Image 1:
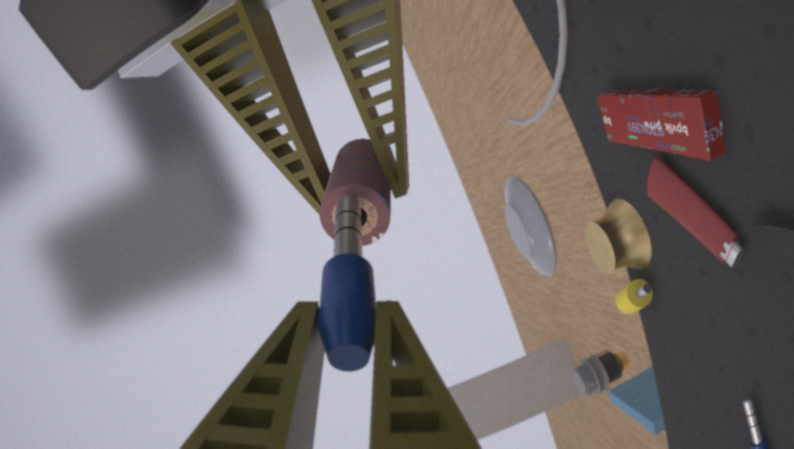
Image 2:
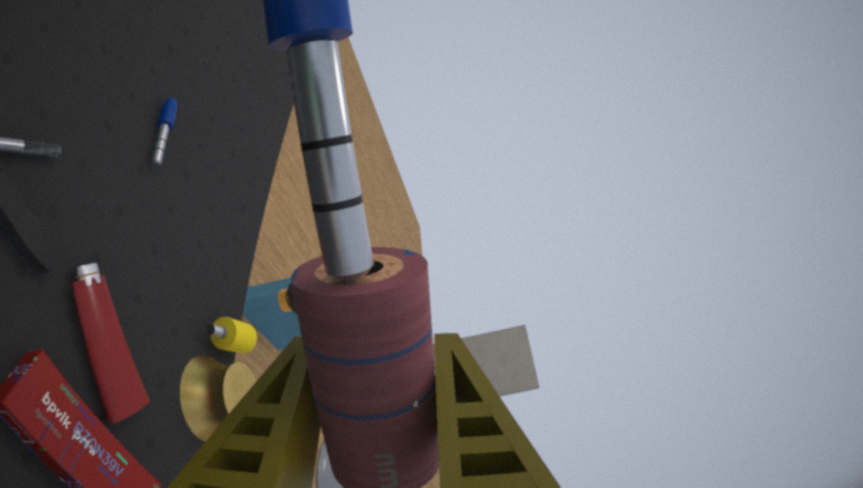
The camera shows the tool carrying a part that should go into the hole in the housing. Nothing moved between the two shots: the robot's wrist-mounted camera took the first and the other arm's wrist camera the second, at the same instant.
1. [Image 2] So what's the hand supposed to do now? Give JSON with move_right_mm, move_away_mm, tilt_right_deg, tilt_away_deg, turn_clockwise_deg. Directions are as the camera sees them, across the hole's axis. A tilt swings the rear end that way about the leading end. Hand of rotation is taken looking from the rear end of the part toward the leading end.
{"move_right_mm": 1.2, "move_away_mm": 4.5, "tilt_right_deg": 4, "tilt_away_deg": -3, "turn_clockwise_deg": 0}
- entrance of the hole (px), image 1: [354, 216]
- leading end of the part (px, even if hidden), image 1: [348, 203]
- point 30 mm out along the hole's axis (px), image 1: [343, 288]
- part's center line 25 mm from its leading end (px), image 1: [347, 259]
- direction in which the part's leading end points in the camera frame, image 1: [-0.09, -0.51, 0.85]
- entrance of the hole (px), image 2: [359, 268]
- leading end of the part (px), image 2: [350, 274]
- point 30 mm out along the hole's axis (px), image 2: [339, 46]
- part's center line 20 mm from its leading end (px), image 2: [322, 118]
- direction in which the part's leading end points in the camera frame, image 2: [0.14, 0.95, 0.26]
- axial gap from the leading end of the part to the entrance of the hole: 1 mm
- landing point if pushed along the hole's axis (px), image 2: [351, 280]
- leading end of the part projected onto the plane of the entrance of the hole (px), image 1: [348, 202]
